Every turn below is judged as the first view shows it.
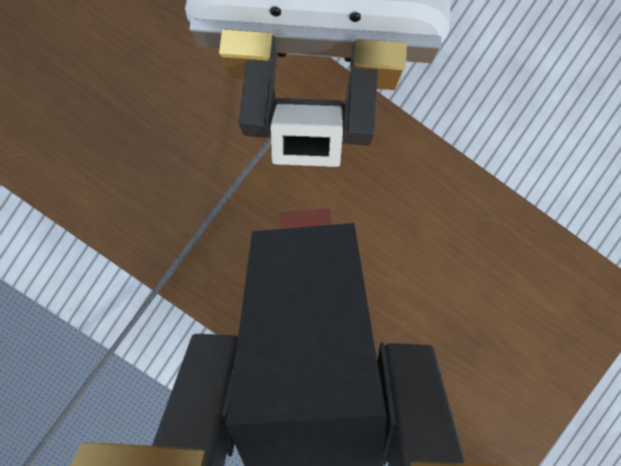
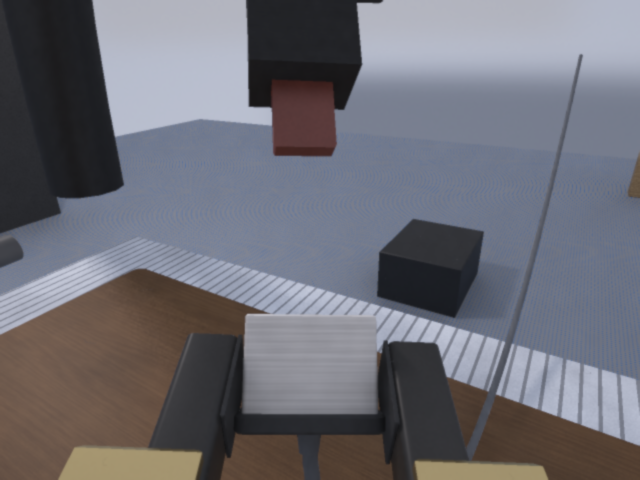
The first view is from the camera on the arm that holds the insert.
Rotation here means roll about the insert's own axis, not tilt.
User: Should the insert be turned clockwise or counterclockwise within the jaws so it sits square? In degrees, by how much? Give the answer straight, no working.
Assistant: Clockwise, 6°

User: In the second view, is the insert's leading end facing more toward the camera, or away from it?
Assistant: Toward

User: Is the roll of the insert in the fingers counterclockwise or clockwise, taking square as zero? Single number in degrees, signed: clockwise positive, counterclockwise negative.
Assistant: -6
